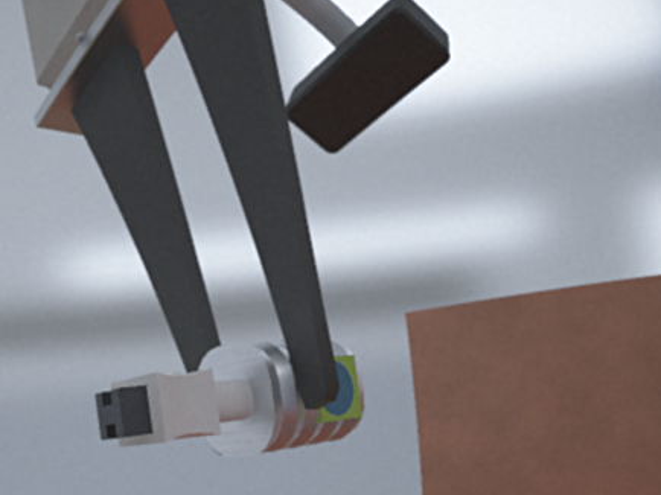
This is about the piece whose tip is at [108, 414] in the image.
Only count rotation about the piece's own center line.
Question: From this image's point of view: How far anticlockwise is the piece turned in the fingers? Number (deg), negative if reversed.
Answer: -15

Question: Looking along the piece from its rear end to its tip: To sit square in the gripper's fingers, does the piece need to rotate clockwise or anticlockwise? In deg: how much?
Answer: 15 deg clockwise
